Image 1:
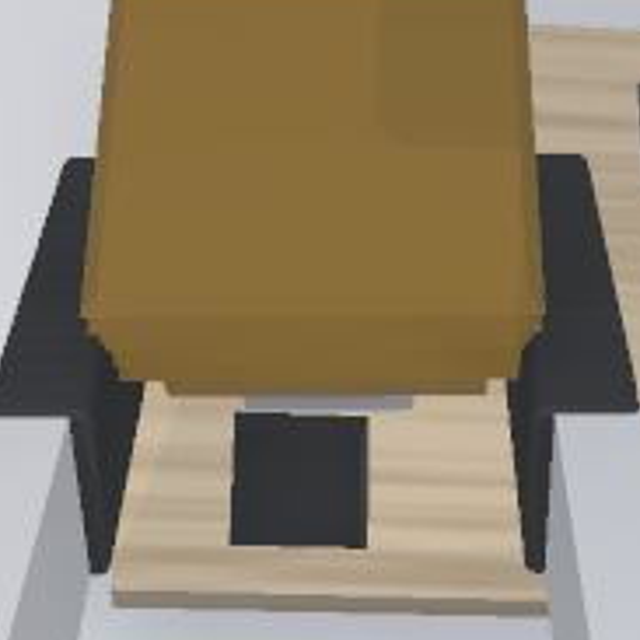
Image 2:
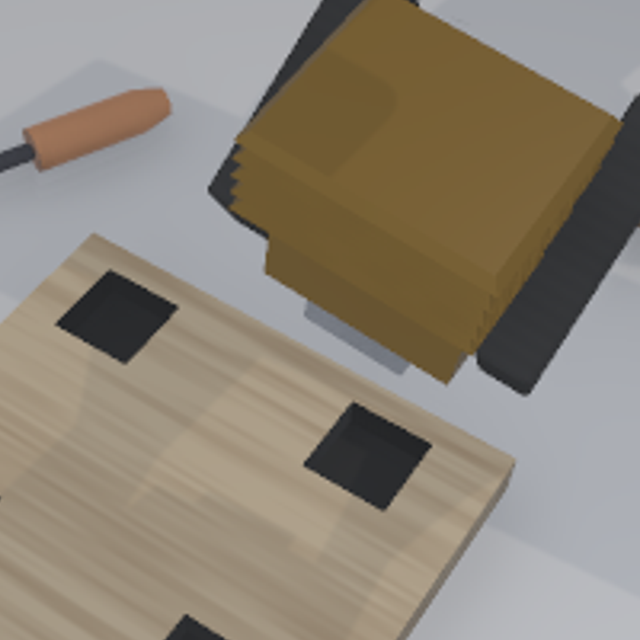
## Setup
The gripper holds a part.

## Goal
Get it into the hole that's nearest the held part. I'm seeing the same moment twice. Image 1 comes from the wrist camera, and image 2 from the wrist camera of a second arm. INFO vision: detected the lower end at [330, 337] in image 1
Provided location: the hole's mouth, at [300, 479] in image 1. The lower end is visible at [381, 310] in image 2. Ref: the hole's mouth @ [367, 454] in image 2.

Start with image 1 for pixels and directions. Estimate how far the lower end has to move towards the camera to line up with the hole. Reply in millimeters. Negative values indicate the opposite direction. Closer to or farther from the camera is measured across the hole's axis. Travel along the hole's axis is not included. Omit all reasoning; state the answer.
3
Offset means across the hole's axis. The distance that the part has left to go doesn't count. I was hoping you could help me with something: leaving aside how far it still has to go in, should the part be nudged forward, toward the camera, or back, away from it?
forward
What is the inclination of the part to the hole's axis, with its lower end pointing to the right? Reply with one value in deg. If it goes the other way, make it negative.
7.4
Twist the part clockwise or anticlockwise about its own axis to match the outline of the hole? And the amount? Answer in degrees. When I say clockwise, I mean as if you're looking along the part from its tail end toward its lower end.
0.0°
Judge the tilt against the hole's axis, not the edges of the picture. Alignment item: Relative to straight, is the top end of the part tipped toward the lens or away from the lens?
The top end is tipped 2.1° away from the lens.
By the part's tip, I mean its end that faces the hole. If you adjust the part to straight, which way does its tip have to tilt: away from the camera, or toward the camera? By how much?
Away from the camera, 2.1 degrees
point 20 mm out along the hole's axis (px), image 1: [312, 431]
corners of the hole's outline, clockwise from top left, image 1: [234, 411], [368, 416], [368, 548], [229, 545]
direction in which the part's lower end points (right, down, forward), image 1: [0.00, 0.50, 0.87]
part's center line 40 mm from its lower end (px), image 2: [434, 127]
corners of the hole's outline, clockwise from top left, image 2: [352, 400], [433, 444], [384, 512], [301, 465]
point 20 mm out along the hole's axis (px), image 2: [377, 389]
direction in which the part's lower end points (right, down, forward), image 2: [-0.09, 0.43, 0.90]
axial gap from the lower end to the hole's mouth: 43 mm
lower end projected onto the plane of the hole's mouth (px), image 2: [359, 465]
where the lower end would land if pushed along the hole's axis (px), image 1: [301, 458]
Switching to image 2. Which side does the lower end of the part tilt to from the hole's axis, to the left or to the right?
left
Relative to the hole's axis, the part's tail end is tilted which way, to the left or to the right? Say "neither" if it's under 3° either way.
right
